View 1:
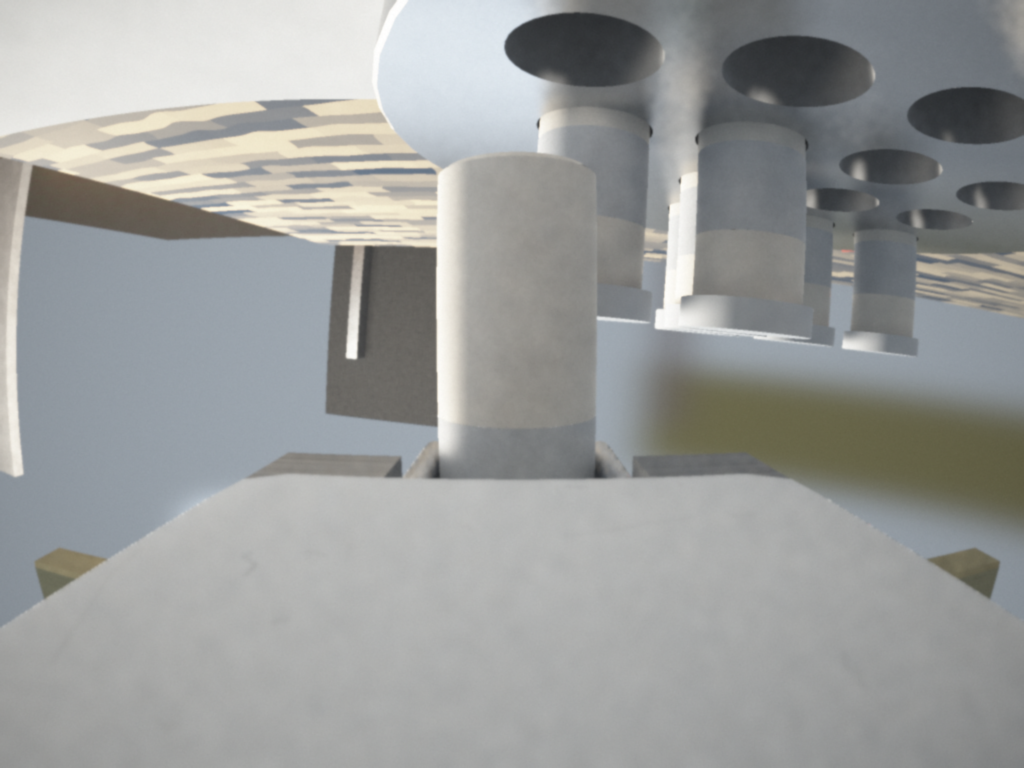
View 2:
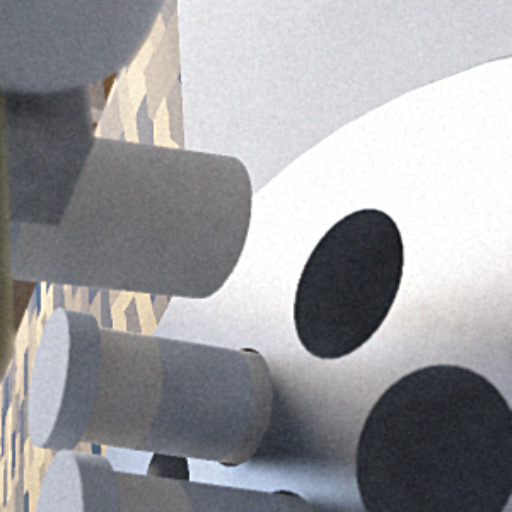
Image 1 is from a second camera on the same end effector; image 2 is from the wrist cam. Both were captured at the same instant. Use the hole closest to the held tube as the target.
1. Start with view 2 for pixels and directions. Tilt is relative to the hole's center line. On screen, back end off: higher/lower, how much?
Lower, 3°
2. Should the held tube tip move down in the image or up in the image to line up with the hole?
Down
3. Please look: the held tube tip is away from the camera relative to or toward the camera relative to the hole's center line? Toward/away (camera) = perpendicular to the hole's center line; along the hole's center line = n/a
Away
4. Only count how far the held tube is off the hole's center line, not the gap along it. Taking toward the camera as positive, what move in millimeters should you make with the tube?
8.3 mm
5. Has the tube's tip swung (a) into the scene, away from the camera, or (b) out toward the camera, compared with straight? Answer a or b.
a
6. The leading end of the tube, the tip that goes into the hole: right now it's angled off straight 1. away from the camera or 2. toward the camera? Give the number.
1
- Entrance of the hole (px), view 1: (584, 54)
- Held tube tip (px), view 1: (517, 172)
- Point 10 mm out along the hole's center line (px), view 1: (581, 105)
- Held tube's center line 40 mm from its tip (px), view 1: (517, 419)
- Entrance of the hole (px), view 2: (342, 285)
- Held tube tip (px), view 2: (215, 230)
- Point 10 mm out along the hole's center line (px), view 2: (291, 275)
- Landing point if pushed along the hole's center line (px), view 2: (325, 251)
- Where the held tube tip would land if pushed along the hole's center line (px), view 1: (527, 54)
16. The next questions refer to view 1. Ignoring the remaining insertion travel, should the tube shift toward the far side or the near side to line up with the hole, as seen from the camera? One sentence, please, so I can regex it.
It should shift toward the near side.
